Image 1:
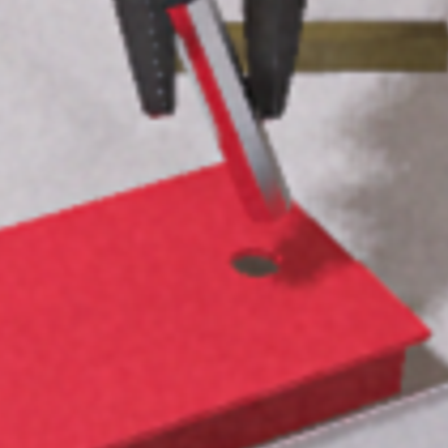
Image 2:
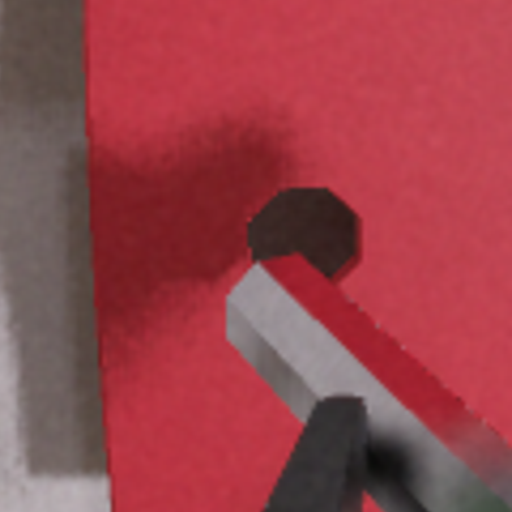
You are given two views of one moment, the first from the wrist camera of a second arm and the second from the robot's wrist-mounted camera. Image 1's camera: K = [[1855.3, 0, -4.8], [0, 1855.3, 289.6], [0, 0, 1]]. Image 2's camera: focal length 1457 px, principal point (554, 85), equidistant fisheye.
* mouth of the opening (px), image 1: (255, 261)
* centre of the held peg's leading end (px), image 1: (269, 207)
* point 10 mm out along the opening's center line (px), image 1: (258, 215)
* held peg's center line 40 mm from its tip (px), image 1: (199, 30)
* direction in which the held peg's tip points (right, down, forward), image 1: [0.38, 0.69, 0.62]
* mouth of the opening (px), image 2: (304, 242)
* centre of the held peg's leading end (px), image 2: (277, 307)
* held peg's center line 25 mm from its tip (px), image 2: (459, 489)
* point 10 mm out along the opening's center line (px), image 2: (318, 291)
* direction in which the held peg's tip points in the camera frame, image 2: [-0.57, -0.31, 0.76]
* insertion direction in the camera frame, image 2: [-0.26, -0.25, 0.93]
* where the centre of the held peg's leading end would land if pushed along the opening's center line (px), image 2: (267, 256)
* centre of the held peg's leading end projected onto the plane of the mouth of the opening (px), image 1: (266, 253)

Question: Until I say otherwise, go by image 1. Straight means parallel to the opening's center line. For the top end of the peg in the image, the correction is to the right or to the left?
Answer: right

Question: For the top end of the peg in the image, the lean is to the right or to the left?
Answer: left

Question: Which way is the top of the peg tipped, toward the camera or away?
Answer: toward

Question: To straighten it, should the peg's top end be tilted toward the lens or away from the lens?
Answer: Away from the lens, 7 degrees.

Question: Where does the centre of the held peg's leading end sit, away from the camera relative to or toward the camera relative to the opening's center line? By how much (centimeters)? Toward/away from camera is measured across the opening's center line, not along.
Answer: away, 0.25 cm

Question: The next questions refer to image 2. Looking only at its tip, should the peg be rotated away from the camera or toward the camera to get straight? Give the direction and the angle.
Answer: Away from the camera, 9°
